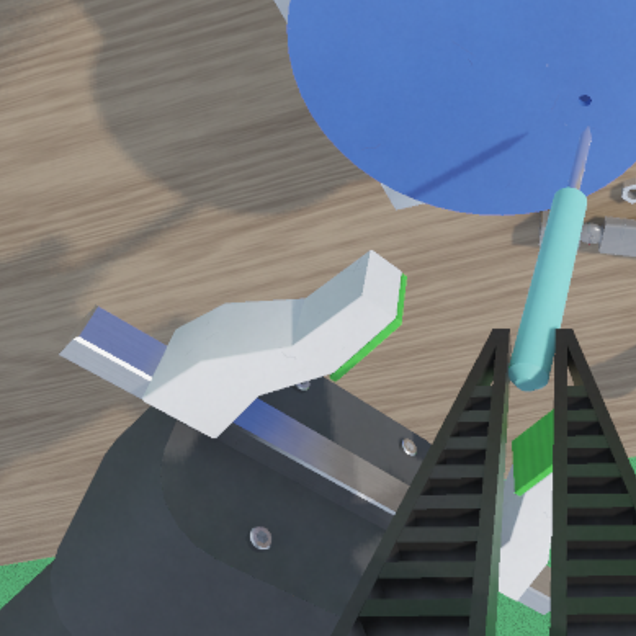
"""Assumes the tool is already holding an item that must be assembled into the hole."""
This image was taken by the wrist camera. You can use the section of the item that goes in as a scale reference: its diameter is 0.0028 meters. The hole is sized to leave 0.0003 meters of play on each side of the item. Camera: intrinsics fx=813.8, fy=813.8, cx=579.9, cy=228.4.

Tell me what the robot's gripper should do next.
Tilt the item's rear end 9° to the right, pivoting on its leading end. Move the item 1 mm to the left and 1 mm away from the viewer. Then push it straight in.

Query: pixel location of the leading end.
(588, 126)

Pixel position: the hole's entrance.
(584, 100)

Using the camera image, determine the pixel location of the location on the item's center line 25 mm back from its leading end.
(572, 192)

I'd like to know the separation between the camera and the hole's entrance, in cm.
20.9 cm

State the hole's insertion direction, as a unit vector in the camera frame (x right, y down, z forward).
[-0.01, -0.67, 0.74]

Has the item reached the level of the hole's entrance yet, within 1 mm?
No

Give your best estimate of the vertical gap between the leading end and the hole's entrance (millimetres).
13

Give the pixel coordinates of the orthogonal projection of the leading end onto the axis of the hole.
(585, 131)

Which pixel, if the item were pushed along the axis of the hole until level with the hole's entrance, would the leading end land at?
(587, 96)
